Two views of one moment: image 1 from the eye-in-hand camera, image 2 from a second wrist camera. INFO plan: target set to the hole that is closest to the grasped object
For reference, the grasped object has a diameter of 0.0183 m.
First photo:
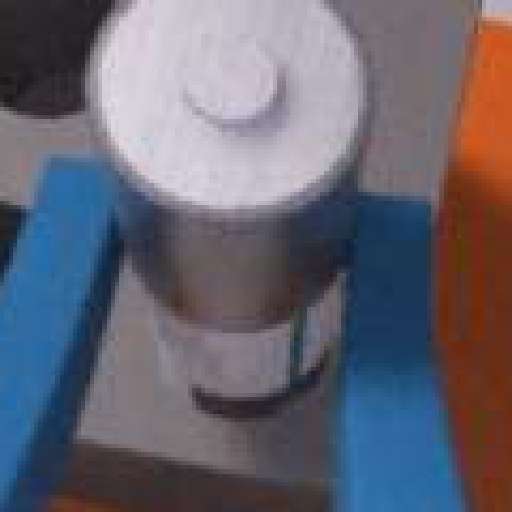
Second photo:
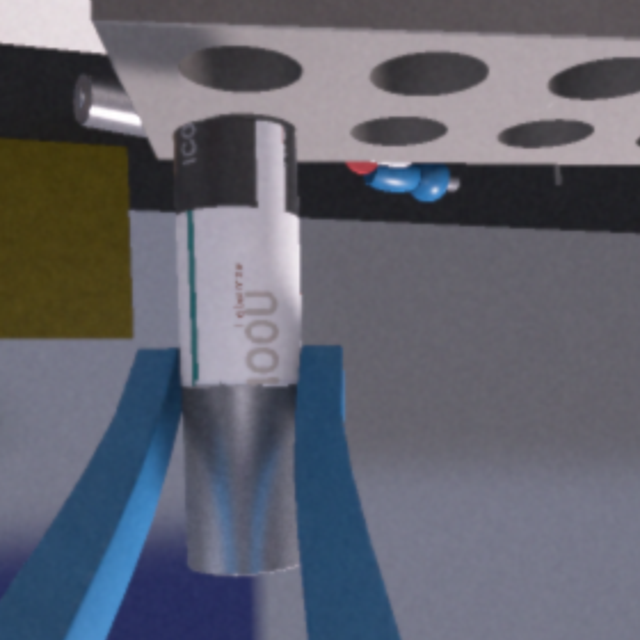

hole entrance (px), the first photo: (239, 335)
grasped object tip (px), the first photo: (243, 336)
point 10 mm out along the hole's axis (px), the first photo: (238, 312)
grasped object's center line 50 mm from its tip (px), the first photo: (235, 168)
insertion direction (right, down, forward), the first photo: [-0.13, 0.24, 0.96]
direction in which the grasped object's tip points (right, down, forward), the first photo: [-0.13, 0.24, 0.96]
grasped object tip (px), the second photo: (235, 135)
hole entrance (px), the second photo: (241, 70)
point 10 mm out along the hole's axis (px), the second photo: (243, 137)
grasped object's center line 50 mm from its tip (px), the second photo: (244, 466)
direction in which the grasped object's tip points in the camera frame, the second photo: [-0.02, -1.00, -0.07]
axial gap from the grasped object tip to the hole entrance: 10.4 mm
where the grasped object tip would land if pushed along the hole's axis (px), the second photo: (233, 64)
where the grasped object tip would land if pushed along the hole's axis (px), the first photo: (244, 359)
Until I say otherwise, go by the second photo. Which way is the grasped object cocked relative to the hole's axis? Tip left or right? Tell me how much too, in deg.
0.0°
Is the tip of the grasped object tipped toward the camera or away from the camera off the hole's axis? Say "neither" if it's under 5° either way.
neither
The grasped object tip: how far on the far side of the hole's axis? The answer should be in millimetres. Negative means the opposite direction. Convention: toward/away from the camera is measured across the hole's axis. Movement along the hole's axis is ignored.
-2.5
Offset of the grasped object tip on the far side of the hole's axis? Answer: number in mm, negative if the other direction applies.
-2.5
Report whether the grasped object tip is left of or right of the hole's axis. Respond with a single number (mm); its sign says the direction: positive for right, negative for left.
-1.2
